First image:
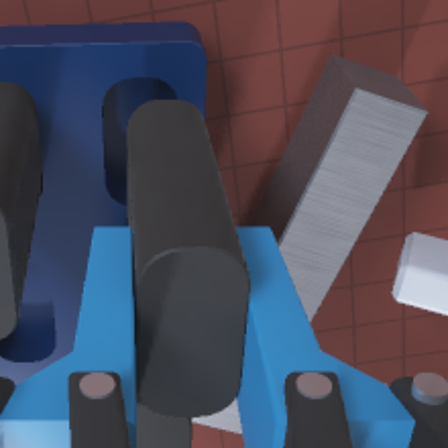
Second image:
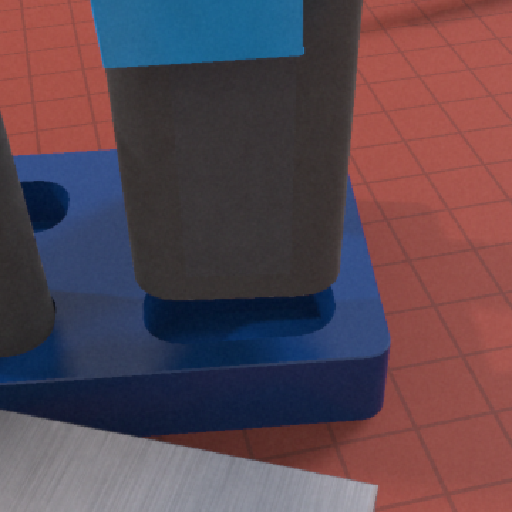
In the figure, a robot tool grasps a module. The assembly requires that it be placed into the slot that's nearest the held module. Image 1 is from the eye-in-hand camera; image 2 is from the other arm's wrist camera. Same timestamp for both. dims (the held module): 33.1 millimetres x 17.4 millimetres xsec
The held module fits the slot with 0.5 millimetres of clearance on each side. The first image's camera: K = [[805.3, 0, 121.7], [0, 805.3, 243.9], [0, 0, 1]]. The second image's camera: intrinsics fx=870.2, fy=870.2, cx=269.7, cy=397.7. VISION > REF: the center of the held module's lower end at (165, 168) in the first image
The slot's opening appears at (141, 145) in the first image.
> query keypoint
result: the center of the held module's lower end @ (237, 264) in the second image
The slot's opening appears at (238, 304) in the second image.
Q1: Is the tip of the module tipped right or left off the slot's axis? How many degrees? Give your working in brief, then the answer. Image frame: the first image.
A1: Tip at (165, 168)
50 mm back along its center line: (183, 286)
If it were straight, that would be at (180, 292)
The difference has a component of 3.4 px right
At about 5.74 px/mm, that's 3.4 / 5.74 = 0.6 mm
Its tail end leans asin(0.6 / 50) = 1° that way, so its tip points left
Answer: Left, 1°

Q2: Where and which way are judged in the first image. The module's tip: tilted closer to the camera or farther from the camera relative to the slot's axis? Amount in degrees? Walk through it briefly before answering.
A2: If it were straight, the module would be seen about 26° from end-on
It's seen about 25° from end-on
Its tail end leans 26 - 25 = 1° closer to the camera, so its tip points farther from the camera
Answer: Farther, 1°

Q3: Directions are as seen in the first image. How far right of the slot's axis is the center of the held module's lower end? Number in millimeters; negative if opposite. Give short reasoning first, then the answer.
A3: Tip at (165, 168), slot at (141, 145)
Gap along the axis ≈ 13.2 mm
Pushed straight in, it lands at (162, 144)
Its miss has a component of 20.9 px right
Scale that way ≈ 4.13 px/mm
Offset = 20.9 / 4.13 = 5.1 mm
Answer: 5.1
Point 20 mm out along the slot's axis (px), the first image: (143, 182)
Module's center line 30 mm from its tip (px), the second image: (232, 92)
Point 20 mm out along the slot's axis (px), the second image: (233, 210)
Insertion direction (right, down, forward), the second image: [0.02, 0.67, 0.74]
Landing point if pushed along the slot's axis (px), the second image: (240, 323)
